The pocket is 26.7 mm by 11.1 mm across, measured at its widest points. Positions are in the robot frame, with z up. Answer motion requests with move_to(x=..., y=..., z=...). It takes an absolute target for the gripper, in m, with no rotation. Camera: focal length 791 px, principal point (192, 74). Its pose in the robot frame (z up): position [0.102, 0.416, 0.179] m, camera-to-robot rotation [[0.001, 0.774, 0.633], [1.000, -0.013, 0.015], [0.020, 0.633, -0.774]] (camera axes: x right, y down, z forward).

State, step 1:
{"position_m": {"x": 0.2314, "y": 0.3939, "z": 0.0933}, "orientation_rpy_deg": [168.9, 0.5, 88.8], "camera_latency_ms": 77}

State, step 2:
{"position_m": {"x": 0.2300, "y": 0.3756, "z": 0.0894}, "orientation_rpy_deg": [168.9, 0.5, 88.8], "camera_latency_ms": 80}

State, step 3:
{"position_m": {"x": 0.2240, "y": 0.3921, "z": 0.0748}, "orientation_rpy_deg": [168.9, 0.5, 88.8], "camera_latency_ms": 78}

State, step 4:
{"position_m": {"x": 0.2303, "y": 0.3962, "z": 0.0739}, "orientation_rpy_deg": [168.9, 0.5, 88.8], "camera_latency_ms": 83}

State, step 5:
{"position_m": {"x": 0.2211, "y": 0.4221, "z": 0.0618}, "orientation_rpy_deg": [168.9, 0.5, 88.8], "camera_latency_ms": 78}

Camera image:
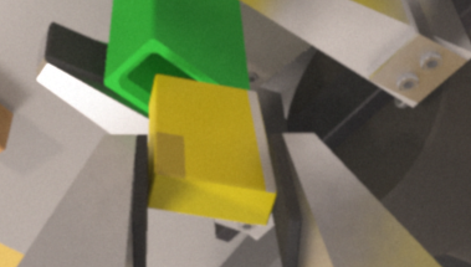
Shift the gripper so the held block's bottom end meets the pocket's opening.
move_to(x=0.2261, y=0.4166, z=0.0554)
